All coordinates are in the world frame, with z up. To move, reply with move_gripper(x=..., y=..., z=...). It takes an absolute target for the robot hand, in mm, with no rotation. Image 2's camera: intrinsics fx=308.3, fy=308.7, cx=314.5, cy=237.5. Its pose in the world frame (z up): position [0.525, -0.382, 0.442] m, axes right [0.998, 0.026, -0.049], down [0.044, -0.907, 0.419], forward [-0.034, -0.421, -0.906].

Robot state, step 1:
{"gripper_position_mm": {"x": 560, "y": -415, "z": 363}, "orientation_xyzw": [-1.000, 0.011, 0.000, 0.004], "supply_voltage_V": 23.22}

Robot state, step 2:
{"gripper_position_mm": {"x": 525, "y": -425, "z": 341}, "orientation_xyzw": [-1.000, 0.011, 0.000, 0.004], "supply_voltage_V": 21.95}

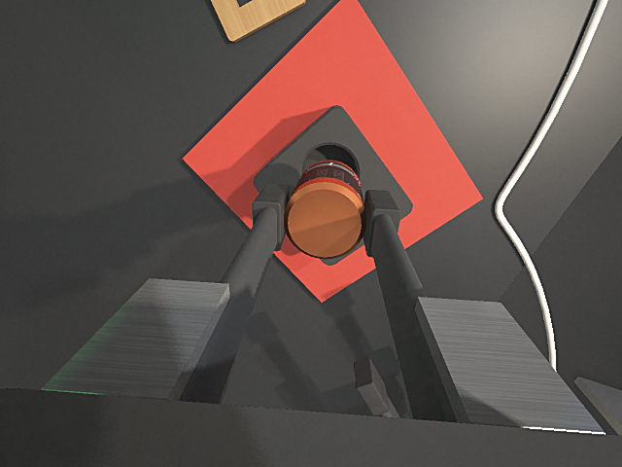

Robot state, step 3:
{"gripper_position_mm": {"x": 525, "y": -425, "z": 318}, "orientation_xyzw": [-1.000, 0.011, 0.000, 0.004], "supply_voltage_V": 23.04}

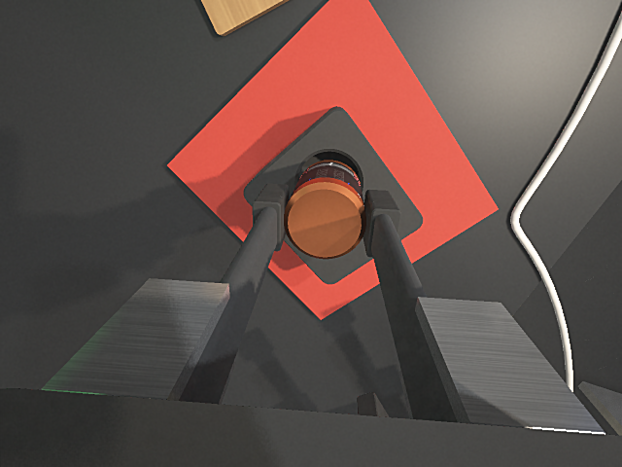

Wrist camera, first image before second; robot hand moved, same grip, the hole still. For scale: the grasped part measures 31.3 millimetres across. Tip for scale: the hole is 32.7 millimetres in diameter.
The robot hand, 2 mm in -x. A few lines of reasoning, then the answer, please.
Now at {"x": 525, "y": -425, "z": 318}
Move by {"x": -2, "y": 0, "z": 0}
x: 525 - 2 = 523
y: -425 + 0 = -425
z: 318 + 0 = 318
=> move_gripper(x=523, y=-425, z=318)
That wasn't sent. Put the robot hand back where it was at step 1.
move_gripper(x=560, y=-415, z=363)
